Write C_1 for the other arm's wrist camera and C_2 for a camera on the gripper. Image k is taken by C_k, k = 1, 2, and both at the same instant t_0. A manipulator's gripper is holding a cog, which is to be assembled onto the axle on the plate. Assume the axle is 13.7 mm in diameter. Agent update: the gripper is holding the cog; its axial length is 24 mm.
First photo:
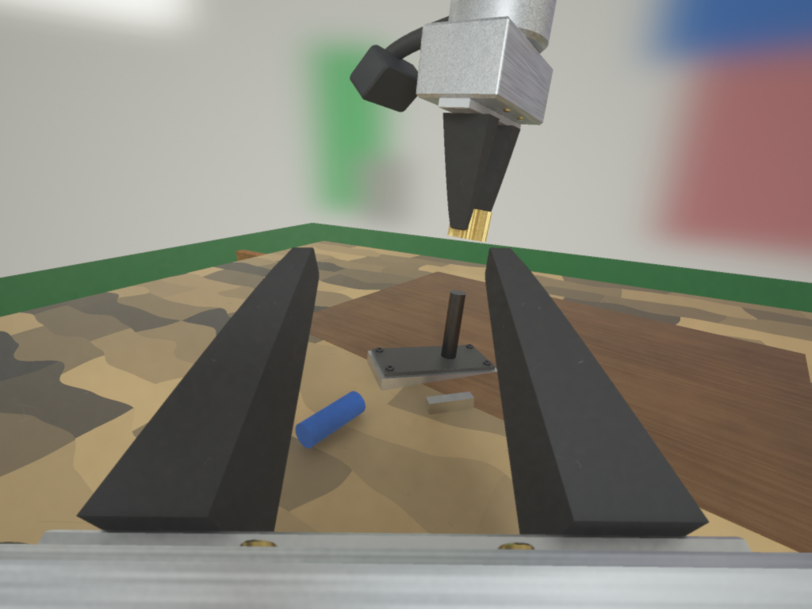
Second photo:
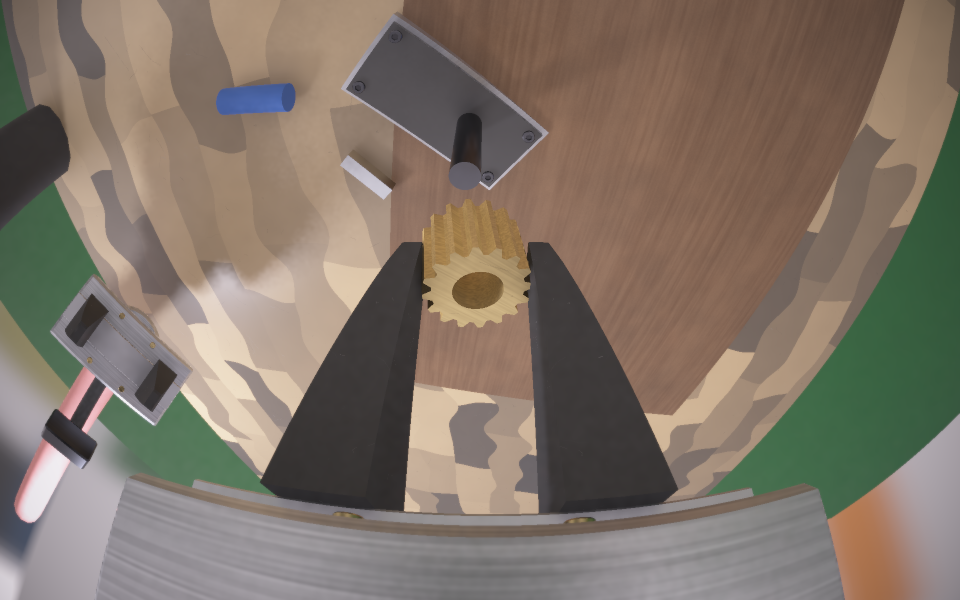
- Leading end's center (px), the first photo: (466, 238)
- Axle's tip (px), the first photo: (458, 292)
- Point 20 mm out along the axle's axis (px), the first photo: (461, 269)
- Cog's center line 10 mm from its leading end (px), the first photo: (469, 226)
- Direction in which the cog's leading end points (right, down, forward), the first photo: [-0.17, 0.96, 0.22]
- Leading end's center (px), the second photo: (470, 240)
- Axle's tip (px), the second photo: (464, 176)
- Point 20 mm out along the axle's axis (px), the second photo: (462, 201)
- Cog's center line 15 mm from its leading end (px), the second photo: (475, 270)
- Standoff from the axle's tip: 46 mm
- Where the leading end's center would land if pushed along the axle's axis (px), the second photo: (473, 173)
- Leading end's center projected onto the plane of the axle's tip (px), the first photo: (458, 291)

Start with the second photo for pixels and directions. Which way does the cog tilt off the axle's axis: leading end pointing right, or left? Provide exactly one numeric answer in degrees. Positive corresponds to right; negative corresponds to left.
-7

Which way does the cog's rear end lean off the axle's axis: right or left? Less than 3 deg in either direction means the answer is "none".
Right

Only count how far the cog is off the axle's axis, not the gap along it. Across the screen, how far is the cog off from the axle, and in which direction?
4 mm to the right

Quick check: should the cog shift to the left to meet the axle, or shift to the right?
It should shift to the left.

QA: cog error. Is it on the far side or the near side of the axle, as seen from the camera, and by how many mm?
Near side, 2 mm

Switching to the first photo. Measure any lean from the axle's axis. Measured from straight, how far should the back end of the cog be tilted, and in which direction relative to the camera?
6°, toward the camera

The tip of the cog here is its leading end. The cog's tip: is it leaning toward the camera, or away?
toward
